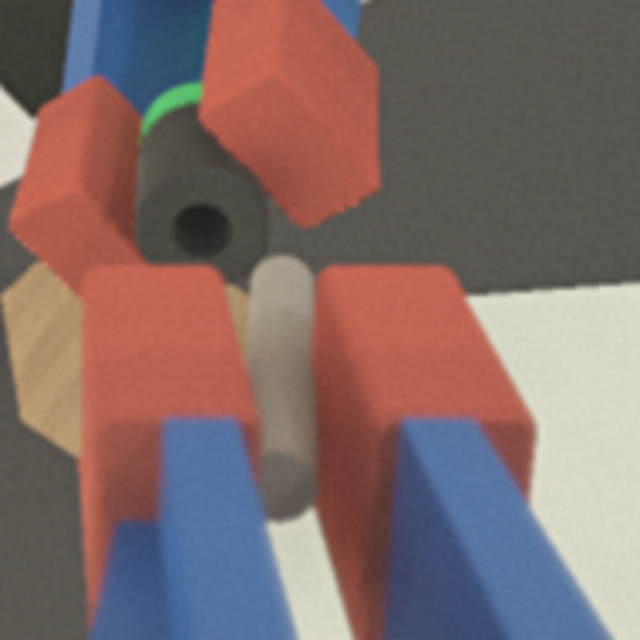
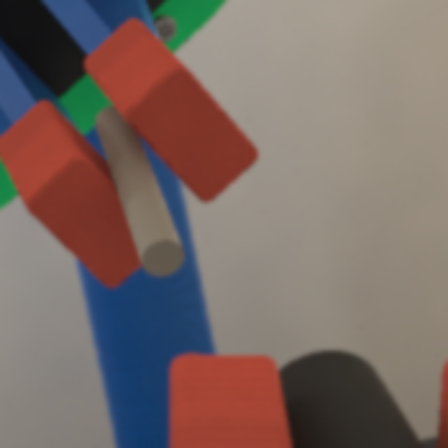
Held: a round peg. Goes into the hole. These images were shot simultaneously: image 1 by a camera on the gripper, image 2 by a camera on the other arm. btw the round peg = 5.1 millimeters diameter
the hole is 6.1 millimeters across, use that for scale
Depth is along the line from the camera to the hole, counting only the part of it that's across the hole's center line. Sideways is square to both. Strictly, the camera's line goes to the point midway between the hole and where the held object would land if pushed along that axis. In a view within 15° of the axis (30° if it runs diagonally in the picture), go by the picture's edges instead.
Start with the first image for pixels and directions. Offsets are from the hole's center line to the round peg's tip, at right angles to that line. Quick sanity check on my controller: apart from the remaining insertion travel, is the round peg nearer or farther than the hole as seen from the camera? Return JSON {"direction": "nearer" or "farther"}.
{"direction": "nearer"}
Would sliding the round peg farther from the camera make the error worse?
No
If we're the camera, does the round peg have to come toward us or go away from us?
away from us
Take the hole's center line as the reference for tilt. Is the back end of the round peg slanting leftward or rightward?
It slants leftward.
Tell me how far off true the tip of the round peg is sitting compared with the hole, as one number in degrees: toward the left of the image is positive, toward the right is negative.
-3°
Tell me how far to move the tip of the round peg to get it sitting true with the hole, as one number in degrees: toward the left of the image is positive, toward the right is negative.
3°
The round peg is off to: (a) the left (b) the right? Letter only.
b
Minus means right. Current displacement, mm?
-7.0 mm
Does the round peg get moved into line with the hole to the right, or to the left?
left
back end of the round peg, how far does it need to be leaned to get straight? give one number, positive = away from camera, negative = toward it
+6°
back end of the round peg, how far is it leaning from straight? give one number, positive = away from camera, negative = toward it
-6°
